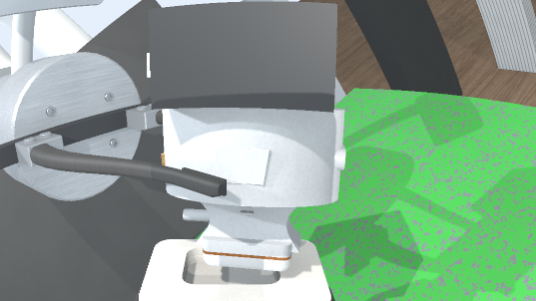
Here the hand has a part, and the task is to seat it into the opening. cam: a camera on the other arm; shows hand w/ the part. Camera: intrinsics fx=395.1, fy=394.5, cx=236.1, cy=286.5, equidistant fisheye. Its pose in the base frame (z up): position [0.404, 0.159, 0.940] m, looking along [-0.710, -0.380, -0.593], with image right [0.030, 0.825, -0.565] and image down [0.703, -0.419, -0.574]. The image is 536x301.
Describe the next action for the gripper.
Swing the part's tail end 7 deg closer to the camera, pivoting on its tip. Roll it 11 deg counterclockwise, as seen from its tail end. Move the part 6.4 mm left. Then push it straight in.
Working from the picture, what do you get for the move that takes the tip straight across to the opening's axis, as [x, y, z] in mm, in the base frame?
[0.5, -5.3, 3.7]
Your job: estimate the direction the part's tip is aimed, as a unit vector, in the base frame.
[0.26, -0.55, -0.79]
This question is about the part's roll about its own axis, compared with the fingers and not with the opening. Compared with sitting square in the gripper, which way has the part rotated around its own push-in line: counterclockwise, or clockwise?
It has rotated counterclockwise, by 29 degrees.
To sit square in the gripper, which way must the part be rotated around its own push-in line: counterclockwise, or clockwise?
It must be rotated clockwise, by 29 degrees.
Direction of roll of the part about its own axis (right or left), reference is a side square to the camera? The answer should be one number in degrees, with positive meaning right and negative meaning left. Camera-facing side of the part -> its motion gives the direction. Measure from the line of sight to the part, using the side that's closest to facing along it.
-9
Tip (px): [249, 256]
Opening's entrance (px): [231, 264]
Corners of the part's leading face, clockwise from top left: [216, 243], [290, 249], [287, 272], [204, 264]
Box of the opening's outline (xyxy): [180, 247, 281, 284]
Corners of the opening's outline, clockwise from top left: [187, 247], [275, 247], [281, 284], [180, 284]
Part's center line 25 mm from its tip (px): [250, 188]
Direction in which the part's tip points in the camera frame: [0.00, 0.87, 0.49]
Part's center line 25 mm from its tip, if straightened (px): [250, 191]
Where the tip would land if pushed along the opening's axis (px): [249, 263]
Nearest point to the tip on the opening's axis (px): [231, 257]
